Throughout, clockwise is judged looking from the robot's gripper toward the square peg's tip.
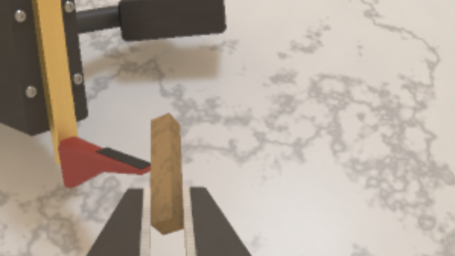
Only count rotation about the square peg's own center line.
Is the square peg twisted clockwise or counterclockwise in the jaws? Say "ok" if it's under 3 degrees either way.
counterclockwise
